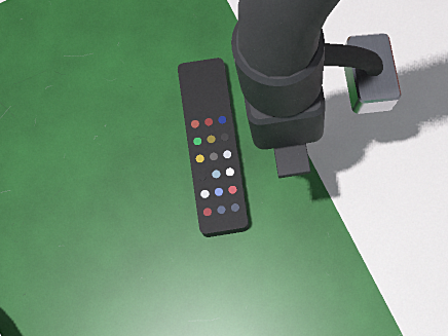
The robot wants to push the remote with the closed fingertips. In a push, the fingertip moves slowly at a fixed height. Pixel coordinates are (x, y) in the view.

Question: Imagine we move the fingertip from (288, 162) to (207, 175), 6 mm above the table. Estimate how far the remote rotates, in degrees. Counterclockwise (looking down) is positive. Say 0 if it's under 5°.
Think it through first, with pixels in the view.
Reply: In the view, it goes mostly left.
The center of mass is at (213, 146).
The push's line passes below the center of mass.
Pushing left, below the center of mass, turns it clockwise.
Answer: -22
